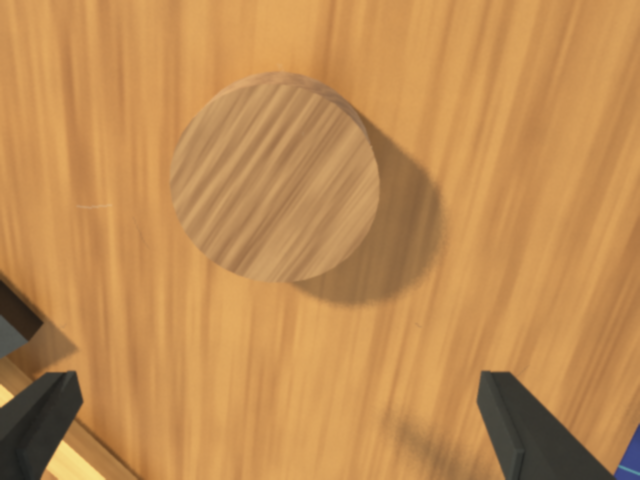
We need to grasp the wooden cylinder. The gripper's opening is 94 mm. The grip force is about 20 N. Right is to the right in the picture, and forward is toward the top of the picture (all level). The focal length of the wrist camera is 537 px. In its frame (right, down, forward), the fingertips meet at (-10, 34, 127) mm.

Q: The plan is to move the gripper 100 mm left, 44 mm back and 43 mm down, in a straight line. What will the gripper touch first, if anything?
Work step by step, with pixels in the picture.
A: Path of the gripper's tip: (279, 385) to (2, 401)
Height above the table: 84 mm to 41 mm
Nothing is in the way.
Answer: Nothing

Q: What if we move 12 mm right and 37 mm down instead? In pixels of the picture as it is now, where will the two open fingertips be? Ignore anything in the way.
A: (170, 302) and (485, 302)

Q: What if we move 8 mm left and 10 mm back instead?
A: (55, 418) and (439, 418)

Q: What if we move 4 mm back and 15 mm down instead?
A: (106, 360) and (460, 360)

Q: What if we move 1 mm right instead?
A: (87, 385) and (484, 385)

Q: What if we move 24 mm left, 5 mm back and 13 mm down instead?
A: (13, 367) and (371, 367)
